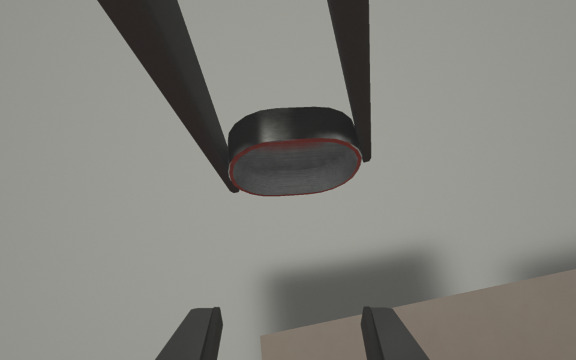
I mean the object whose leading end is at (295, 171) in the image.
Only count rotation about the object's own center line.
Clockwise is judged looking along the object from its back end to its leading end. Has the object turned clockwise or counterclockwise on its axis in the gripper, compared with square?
Counterclockwise
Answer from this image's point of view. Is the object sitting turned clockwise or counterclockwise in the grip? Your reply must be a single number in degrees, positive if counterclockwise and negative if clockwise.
-18.2
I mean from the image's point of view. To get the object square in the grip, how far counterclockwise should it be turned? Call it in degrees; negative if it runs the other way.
18.2
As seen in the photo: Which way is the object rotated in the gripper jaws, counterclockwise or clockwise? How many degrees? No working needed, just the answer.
Clockwise, 18.2°
